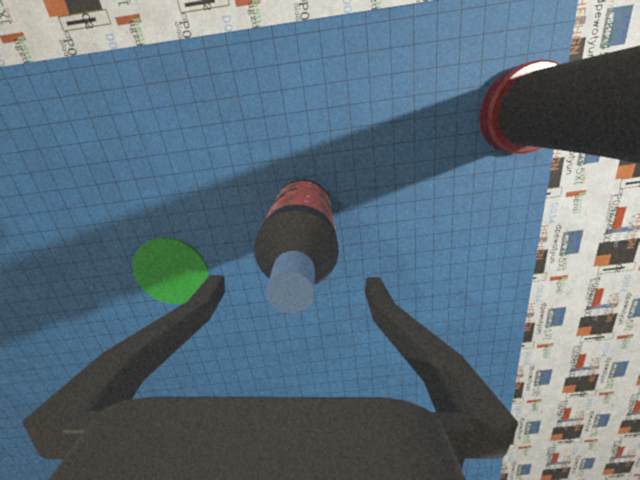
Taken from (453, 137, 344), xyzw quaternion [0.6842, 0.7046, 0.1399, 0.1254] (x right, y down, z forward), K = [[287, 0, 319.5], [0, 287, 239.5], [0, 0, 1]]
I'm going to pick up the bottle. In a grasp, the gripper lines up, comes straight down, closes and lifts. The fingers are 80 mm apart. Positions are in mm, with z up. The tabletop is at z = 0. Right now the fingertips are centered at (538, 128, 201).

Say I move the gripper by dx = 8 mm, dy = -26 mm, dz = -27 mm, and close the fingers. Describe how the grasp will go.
It's held firmly, and lifts cleanly.
